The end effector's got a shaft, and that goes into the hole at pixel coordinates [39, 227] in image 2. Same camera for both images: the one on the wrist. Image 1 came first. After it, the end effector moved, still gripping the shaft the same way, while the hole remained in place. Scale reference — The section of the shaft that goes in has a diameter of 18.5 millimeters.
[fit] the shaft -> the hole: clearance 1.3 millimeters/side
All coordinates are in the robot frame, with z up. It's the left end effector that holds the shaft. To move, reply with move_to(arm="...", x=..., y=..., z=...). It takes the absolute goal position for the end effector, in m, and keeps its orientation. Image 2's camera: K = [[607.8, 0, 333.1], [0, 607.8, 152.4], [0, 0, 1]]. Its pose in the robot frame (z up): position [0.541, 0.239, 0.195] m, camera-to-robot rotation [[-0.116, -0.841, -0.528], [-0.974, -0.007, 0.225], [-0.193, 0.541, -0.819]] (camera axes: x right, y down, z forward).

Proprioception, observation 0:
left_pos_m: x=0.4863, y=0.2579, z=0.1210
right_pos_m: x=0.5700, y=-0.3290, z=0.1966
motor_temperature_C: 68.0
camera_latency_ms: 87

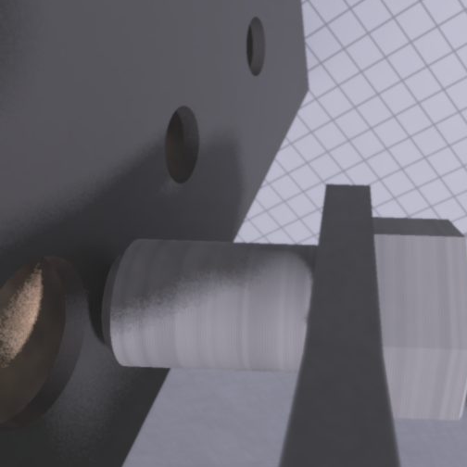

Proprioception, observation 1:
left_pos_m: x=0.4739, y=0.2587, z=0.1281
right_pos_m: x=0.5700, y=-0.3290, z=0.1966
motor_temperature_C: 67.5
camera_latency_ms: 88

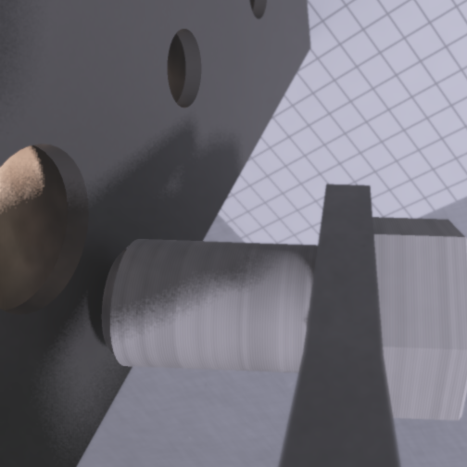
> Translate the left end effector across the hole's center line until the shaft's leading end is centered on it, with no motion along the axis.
move_to(arm="left", x=0.4931, y=0.2575, z=0.1346)
